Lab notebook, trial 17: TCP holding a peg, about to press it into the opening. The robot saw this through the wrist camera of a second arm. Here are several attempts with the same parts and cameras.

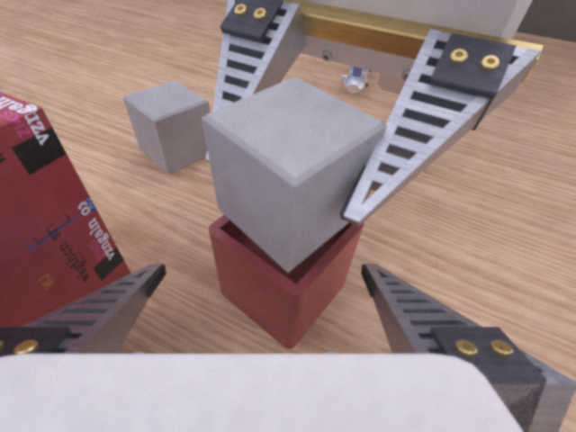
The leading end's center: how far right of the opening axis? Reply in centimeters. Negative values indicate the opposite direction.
-0.01
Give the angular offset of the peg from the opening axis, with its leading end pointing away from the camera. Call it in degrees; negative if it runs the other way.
3
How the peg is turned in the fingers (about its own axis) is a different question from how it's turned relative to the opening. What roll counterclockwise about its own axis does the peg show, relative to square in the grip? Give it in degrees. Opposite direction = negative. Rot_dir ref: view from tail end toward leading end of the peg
-16
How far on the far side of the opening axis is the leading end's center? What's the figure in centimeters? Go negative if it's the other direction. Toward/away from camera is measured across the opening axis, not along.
0.00
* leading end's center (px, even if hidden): [288, 213]
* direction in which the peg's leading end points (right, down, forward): [-0.04, 0.65, 0.76]

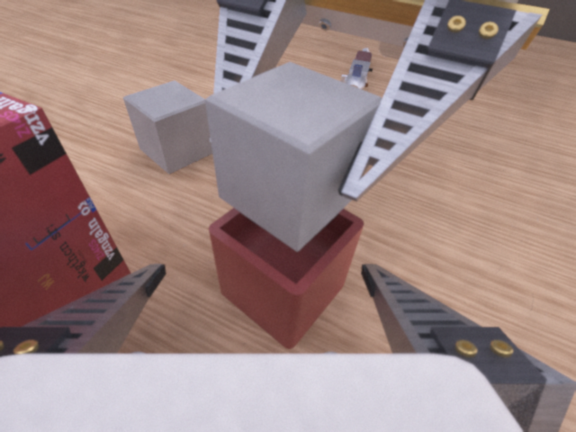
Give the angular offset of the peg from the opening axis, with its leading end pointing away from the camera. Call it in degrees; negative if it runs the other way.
0
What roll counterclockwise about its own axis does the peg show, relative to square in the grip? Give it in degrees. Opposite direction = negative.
-12
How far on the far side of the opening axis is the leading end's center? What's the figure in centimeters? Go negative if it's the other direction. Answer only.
0.48
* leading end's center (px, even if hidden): [289, 198]
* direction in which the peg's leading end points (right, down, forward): [-0.05, 0.69, 0.73]

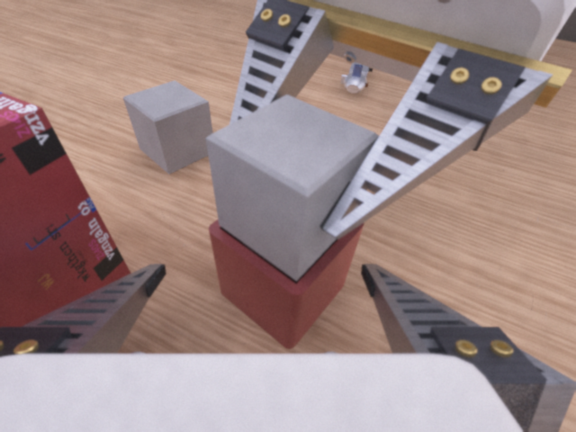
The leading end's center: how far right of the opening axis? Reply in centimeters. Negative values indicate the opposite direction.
0.00
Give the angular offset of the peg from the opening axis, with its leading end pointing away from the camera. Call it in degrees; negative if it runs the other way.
0
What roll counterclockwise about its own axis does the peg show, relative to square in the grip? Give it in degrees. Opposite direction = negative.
0
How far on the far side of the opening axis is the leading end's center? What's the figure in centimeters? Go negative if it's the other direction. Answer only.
0.00
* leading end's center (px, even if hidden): [288, 224]
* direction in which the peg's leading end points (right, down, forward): [-0.05, 0.69, 0.73]

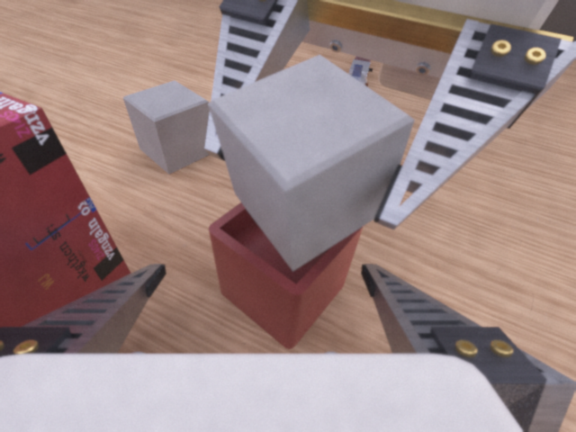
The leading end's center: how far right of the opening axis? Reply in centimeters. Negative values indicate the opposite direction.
0.59
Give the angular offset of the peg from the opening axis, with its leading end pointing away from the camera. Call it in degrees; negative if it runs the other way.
9
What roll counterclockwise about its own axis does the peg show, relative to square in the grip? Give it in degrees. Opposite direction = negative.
-28
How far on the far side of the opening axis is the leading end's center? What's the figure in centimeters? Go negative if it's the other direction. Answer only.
-0.25
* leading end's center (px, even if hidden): [307, 204]
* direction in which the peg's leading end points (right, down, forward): [0.05, 0.57, 0.82]

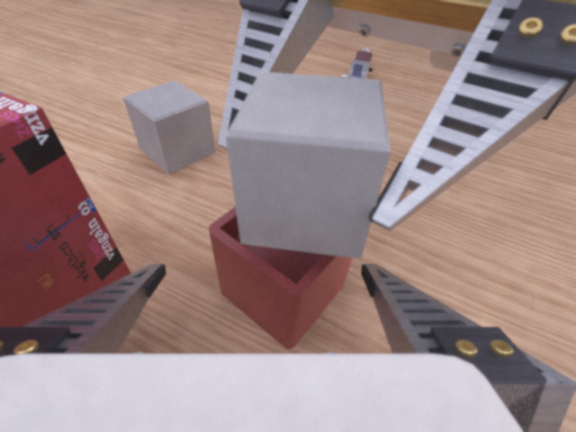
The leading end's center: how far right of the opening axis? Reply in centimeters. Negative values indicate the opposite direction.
0.59
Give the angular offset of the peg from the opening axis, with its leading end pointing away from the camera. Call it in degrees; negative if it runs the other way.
-2
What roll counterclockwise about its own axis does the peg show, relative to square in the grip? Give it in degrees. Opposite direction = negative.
29
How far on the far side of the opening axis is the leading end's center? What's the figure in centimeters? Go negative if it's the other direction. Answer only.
-0.45
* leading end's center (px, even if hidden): [306, 212]
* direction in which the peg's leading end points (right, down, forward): [-0.01, 0.71, 0.70]

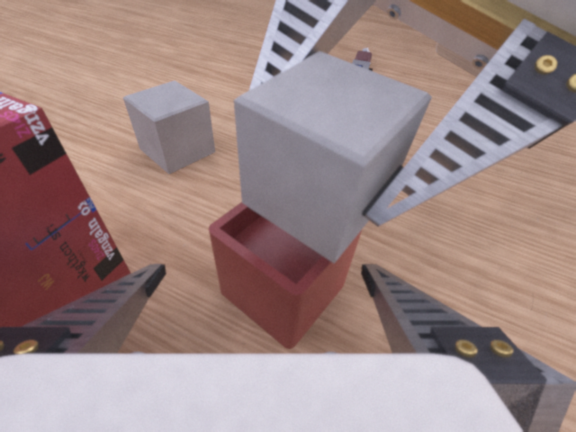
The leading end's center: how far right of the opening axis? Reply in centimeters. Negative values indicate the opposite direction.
0.93
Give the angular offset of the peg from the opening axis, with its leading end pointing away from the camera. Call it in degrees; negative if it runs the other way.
4
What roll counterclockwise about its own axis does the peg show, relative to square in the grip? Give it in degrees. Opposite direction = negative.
1
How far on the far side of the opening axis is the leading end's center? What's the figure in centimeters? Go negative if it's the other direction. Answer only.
-0.09
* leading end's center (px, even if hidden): [317, 200]
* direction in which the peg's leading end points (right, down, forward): [-0.05, 0.64, 0.77]

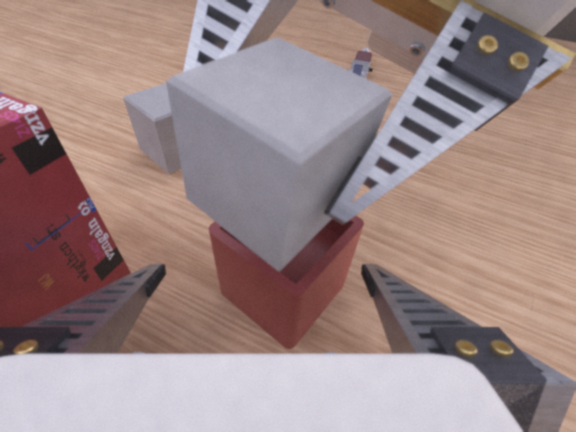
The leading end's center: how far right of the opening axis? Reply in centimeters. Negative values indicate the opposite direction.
-0.59
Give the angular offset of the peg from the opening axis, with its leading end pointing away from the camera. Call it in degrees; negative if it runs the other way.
3
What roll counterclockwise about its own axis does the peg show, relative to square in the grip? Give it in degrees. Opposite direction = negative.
-11
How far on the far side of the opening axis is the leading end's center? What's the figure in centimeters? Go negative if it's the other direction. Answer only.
-0.87
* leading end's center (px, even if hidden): [271, 201]
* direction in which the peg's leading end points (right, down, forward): [-0.12, 0.64, 0.76]

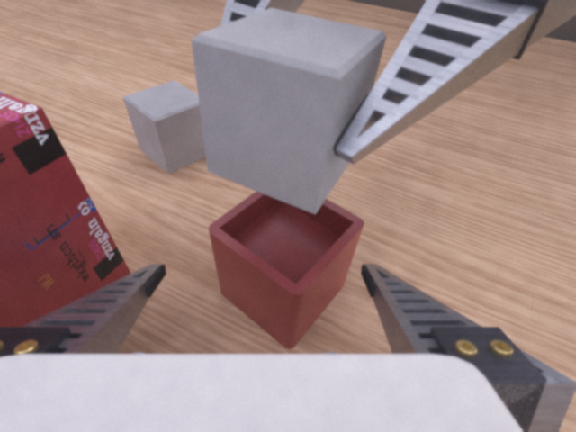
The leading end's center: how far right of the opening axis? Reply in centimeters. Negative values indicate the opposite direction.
-0.19
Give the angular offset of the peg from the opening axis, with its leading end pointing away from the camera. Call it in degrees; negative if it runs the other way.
-2
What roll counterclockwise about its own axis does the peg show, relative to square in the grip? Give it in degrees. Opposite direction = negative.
12
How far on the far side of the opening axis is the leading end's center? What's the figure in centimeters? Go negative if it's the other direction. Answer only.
0.39
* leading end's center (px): [286, 164]
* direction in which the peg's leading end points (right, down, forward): [-0.07, 0.71, 0.70]
